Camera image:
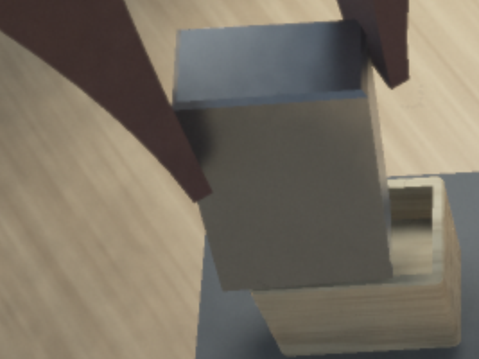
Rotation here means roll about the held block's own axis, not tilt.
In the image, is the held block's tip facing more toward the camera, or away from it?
away
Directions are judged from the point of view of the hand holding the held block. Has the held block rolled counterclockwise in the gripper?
no
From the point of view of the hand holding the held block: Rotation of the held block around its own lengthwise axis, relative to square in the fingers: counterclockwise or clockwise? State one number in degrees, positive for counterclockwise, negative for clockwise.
-27.7
